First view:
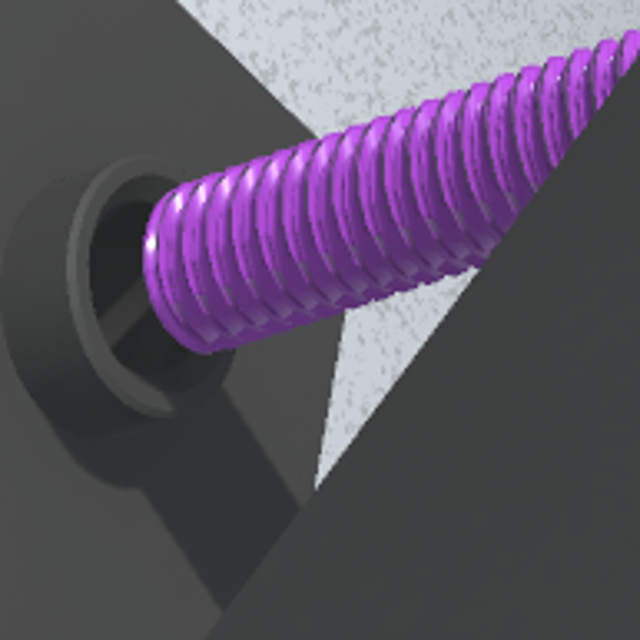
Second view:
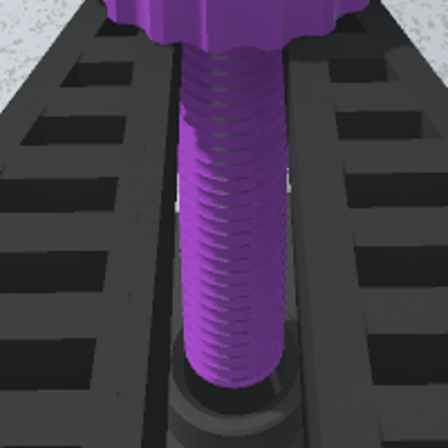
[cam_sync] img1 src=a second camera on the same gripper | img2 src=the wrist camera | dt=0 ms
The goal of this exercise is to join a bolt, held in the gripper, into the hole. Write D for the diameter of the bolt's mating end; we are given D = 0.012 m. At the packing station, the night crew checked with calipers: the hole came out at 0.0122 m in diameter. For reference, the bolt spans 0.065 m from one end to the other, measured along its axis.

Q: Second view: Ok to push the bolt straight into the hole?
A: Yes. It's lined up and straight, so push it straight in.
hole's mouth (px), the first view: (164, 281)
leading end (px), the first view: (195, 269)
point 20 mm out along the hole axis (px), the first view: (414, 197)
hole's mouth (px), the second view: (234, 358)
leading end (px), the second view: (234, 343)
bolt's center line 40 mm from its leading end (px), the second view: (232, 80)
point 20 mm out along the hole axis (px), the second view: (232, 239)
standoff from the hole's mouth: 2.5 mm
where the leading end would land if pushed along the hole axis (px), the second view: (234, 357)
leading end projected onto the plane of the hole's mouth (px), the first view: (164, 279)

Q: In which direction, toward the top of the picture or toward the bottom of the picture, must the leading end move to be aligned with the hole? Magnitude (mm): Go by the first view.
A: down, 0.1 mm
